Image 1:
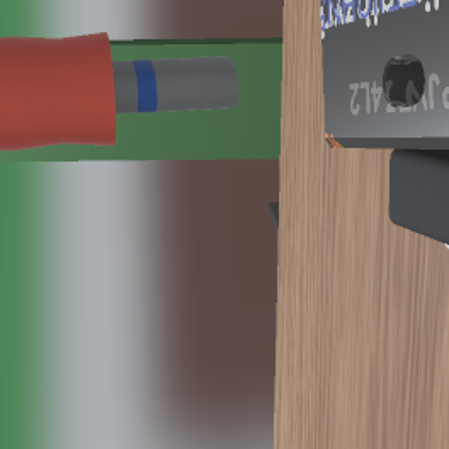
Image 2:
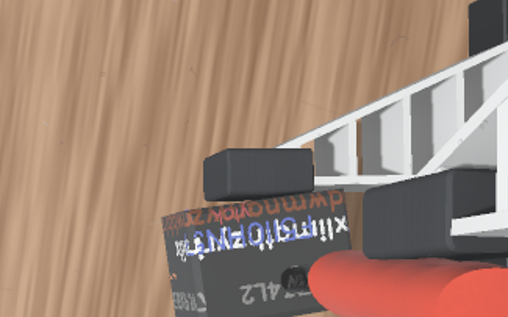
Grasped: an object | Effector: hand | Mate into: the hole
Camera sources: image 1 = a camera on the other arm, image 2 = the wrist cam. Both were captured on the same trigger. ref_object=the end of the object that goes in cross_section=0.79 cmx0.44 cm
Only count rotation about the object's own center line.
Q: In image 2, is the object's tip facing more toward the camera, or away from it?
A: Away

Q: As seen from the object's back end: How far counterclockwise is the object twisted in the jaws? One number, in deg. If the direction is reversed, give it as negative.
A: -14

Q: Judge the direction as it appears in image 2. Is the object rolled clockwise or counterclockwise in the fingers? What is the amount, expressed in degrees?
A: Clockwise, 14 degrees
